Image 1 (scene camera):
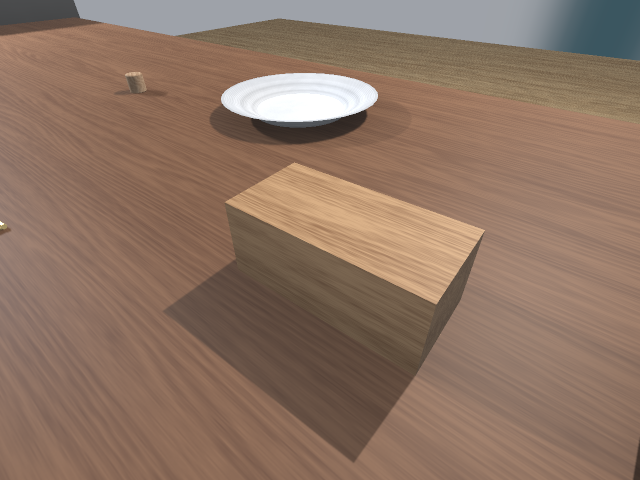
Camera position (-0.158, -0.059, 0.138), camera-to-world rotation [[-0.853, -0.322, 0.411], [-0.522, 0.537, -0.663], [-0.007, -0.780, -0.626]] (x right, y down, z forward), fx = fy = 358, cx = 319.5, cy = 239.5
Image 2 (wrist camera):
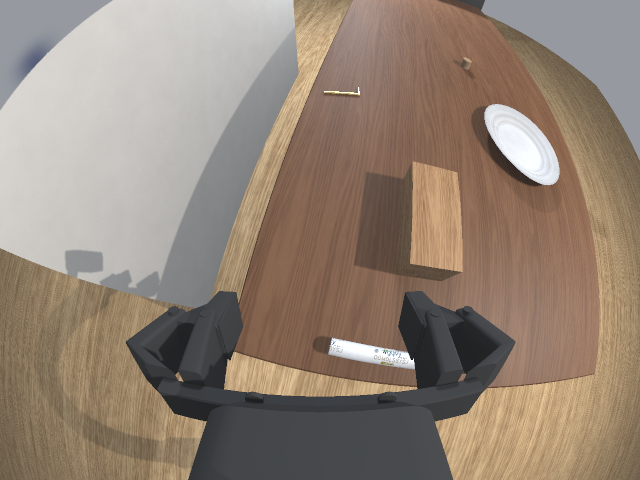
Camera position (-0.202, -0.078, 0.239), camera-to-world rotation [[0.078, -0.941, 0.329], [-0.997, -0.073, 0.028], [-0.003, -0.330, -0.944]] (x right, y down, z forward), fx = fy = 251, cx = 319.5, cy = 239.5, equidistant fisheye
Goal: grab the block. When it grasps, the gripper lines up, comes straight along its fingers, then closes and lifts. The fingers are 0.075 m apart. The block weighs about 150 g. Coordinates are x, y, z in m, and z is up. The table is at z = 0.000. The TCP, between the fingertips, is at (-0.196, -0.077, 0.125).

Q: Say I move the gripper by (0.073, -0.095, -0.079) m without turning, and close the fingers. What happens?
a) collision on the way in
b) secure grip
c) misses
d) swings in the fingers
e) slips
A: b

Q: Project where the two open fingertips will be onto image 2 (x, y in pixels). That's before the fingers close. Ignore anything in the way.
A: (395, 236) and (469, 236)

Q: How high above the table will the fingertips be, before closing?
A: 0.046 m

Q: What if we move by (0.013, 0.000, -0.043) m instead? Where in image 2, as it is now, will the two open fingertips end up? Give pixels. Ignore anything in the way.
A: (263, 293) and (381, 293)

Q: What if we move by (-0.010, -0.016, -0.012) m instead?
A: (274, 334) and (421, 330)

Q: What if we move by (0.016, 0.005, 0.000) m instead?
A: (234, 276) and (391, 276)

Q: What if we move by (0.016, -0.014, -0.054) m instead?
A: (287, 294) and (396, 292)

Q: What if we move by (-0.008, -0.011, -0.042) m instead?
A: (276, 328) and (396, 326)

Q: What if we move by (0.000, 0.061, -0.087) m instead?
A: (205, 306) and (292, 311)

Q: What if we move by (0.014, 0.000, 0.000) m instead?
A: (243, 281) and (401, 281)

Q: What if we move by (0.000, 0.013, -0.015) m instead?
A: (226, 308) and (368, 310)
